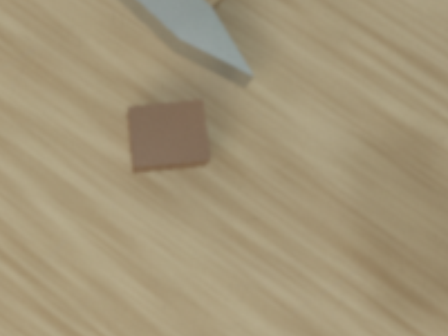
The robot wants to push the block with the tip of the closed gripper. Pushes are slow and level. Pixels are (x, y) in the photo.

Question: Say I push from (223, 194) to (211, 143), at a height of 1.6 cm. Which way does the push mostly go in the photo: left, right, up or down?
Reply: up

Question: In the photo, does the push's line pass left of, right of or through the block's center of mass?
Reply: Right of it

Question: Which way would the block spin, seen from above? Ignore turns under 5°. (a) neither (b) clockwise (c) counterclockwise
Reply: c
